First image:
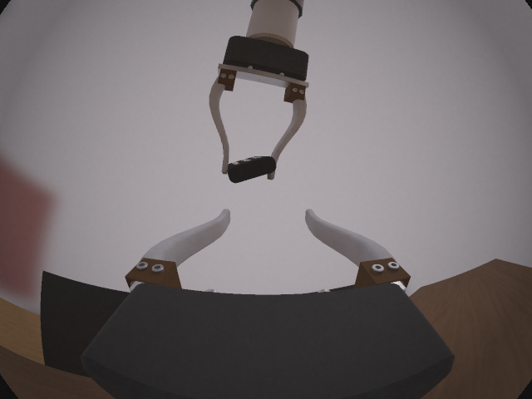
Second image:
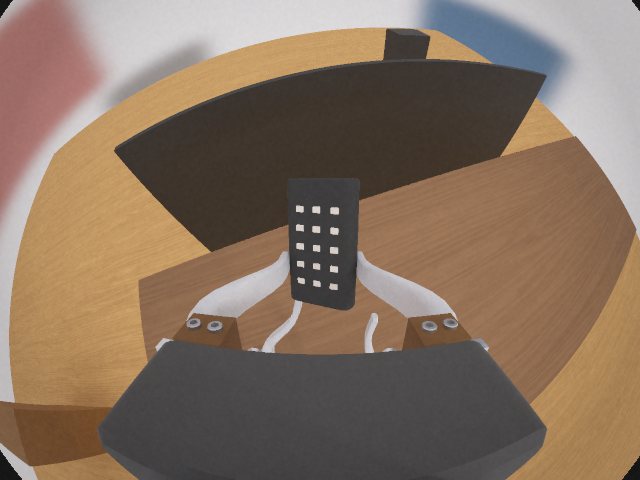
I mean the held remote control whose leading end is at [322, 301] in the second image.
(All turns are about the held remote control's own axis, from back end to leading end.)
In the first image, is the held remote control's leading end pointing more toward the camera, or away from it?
Toward

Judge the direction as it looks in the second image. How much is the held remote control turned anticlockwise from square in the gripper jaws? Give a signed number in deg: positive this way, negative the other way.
-23.7
